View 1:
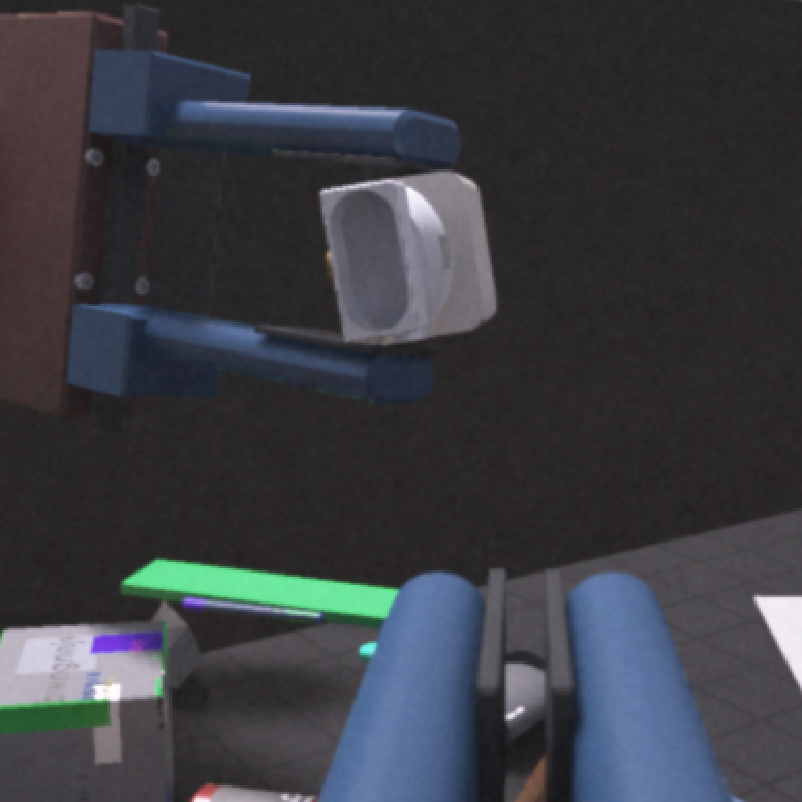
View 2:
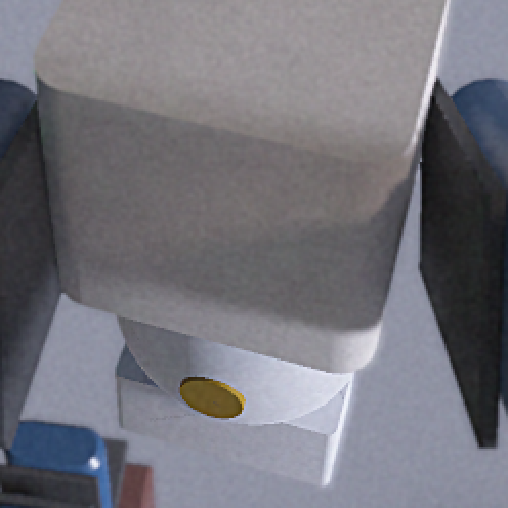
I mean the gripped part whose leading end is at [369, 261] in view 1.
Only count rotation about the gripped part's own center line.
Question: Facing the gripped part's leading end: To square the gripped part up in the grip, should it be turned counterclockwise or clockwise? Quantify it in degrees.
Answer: 16 degrees clockwise
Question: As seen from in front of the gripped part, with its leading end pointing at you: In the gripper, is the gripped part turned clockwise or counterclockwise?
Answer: Counterclockwise
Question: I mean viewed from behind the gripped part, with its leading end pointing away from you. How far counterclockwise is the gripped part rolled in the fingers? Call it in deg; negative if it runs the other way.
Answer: -16
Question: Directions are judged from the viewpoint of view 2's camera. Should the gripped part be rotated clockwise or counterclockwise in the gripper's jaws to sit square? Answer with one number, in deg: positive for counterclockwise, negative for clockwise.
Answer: 16
